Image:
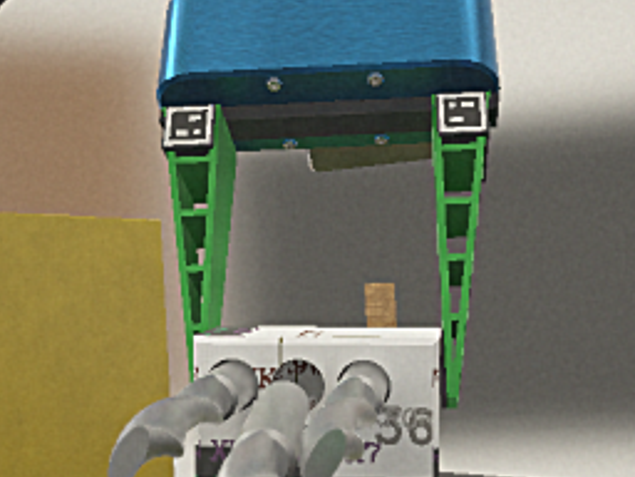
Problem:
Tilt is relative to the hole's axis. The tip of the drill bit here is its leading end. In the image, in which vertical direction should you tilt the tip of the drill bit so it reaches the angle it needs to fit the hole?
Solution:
Down

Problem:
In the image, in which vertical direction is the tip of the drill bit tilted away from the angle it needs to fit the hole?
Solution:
Up

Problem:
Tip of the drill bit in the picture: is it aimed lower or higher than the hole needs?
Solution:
higher

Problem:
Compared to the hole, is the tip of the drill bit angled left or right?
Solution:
Left.

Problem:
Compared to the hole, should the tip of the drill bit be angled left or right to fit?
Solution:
Right.

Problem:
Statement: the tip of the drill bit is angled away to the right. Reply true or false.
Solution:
false
